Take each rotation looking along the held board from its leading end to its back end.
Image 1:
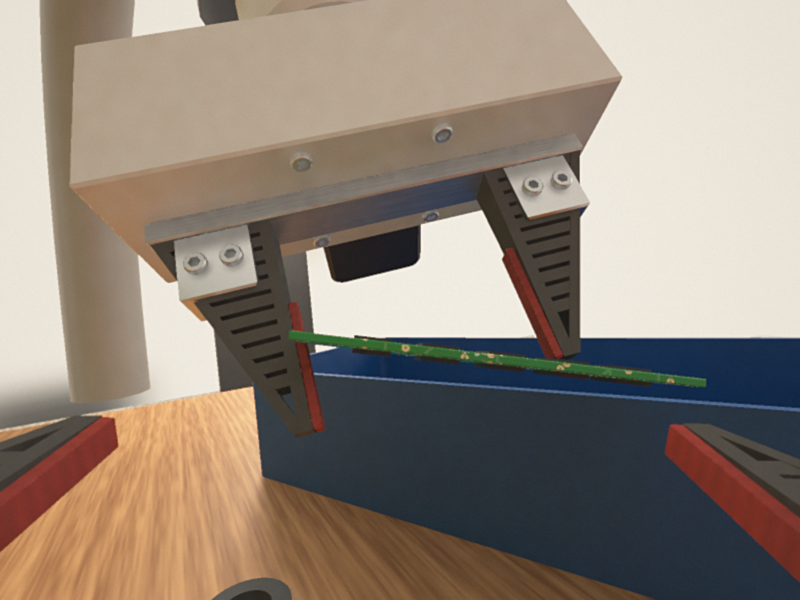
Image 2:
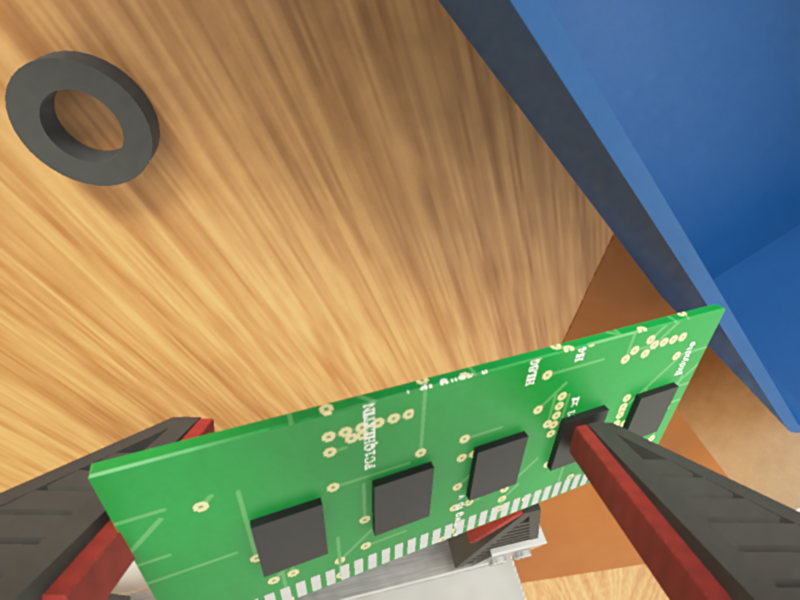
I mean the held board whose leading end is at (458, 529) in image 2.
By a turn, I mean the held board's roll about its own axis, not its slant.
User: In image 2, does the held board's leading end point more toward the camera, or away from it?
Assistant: away
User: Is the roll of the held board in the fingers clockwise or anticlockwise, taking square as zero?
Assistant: clockwise
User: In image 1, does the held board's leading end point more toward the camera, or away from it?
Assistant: toward
